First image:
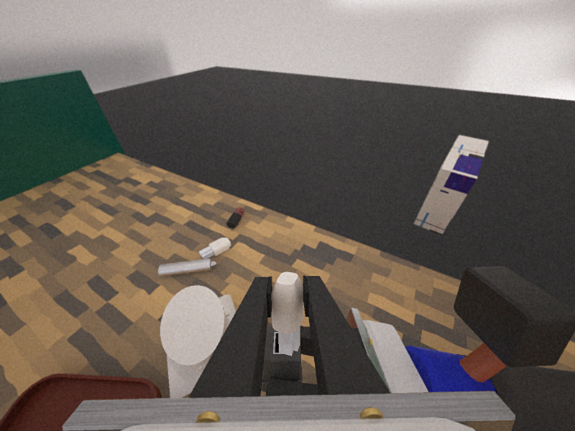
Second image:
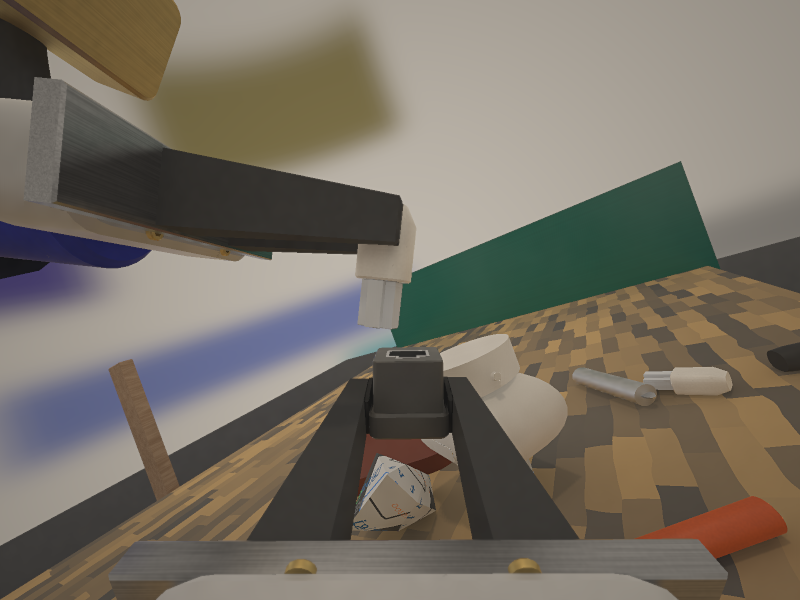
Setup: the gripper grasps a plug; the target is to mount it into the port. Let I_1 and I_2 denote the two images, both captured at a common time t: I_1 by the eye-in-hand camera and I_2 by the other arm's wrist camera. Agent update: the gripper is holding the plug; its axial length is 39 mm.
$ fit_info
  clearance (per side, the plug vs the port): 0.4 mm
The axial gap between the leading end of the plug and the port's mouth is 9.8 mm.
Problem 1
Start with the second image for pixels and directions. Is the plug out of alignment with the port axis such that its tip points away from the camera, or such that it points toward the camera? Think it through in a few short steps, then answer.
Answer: If it were straight, the plug would be seen about 82° from end-on
It's seen about 84° from end-on
Its tail end leans 84 - 82 = 2° away from the camera, so its tip points toward the camera
So: toward
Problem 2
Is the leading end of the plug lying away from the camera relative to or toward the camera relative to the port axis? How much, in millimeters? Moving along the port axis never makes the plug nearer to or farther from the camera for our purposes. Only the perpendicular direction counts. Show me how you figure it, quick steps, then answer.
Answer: The second image: tip at [377, 326], port at [407, 353]
The first image: tip at [288, 345], port at [281, 342]
Let g be the gap along the axis, d the offset away from the second image's camera, and s the offset to the right in the second image
s ≈ -9.6 mm
In the second image it looks 8.8 mm out along the axis: 0.98 g + 0.22 d + 0.01 s = 8.8
In the first image it looks 3.7 mm across the axis (right is positive): -1.0 d - 0.05 s = 3.7
Solving: g = 9.8 mm, d = -3.2 mm
So: toward, 3.2 mm
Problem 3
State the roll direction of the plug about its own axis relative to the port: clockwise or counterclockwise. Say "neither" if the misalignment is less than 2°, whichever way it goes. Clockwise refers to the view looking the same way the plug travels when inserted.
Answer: clockwise
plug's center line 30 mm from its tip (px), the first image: [287, 295]
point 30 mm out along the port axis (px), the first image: [282, 301]
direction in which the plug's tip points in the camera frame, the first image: [0.02, 0.97, 0.26]
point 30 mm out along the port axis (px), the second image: [405, 264]
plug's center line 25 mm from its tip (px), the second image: [386, 249]
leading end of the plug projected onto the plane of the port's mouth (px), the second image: [378, 356]
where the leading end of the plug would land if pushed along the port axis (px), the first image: [288, 358]
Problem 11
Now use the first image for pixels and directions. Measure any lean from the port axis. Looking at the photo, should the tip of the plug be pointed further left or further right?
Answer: It should be pointed further left.
